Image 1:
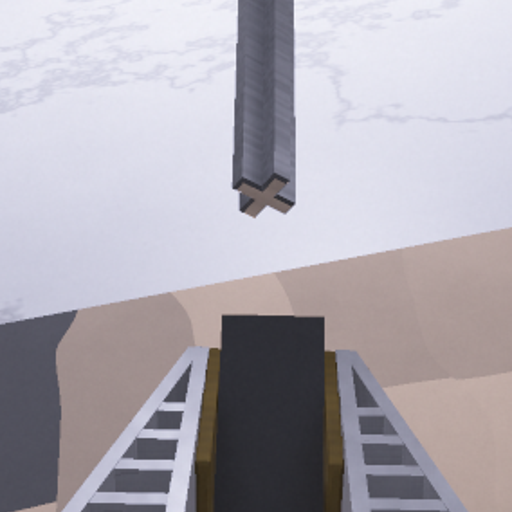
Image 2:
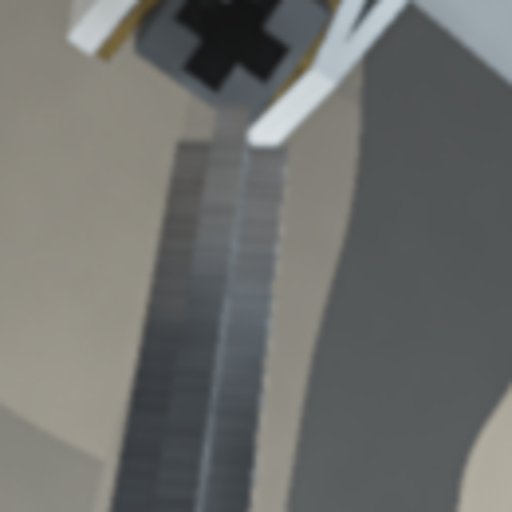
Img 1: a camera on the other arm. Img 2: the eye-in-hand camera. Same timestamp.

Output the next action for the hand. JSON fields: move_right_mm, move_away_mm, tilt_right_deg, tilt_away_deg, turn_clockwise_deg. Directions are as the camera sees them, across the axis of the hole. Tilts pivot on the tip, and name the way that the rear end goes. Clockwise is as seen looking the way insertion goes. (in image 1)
{"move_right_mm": 1.7, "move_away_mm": -3.0, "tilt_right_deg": 1, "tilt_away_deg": -9, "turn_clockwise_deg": 33}

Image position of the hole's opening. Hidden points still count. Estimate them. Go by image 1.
(272, 339)

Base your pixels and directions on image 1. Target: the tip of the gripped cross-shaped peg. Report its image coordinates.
(264, 198)

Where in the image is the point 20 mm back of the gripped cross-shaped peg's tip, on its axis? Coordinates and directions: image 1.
(265, 105)

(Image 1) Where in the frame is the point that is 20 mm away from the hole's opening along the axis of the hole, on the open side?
(275, 216)

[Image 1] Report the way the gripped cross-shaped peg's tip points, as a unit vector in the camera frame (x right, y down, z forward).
[0.00, 0.86, -0.52]

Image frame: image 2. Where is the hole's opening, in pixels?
(232, 33)

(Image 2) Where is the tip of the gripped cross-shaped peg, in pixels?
(232, 154)

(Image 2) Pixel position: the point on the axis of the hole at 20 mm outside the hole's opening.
(235, 96)

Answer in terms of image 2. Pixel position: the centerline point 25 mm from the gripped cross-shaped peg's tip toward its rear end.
(212, 298)

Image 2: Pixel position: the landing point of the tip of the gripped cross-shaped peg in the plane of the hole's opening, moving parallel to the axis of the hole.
(228, 71)

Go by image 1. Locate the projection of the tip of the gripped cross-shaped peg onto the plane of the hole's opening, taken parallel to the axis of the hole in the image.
(259, 349)

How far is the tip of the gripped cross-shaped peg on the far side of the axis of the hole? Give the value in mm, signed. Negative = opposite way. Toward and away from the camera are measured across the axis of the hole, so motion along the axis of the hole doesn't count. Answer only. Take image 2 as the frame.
3.4

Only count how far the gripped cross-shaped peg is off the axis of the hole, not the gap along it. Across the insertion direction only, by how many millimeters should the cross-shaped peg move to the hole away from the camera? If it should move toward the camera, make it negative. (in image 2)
-3.4 mm
